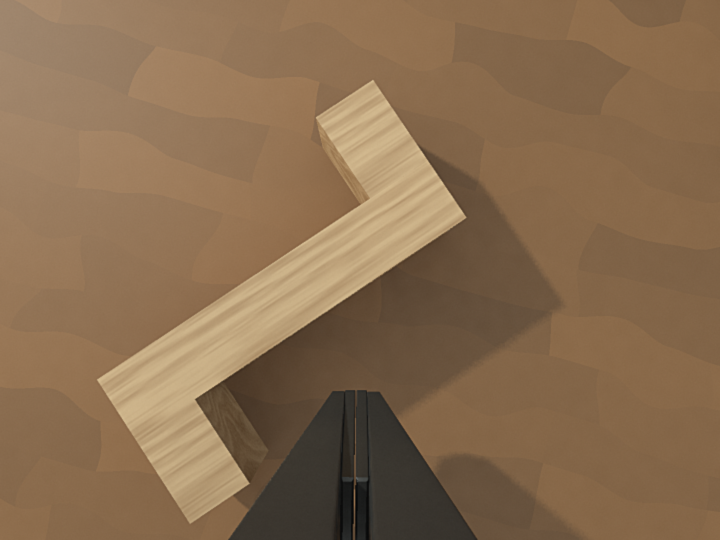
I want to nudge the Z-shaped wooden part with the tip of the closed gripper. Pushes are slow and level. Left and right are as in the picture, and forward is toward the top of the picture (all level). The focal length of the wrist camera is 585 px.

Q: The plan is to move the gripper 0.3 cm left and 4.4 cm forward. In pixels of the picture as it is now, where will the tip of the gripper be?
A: (342, 231)

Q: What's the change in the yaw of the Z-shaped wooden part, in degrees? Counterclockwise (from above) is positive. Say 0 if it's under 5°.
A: 19
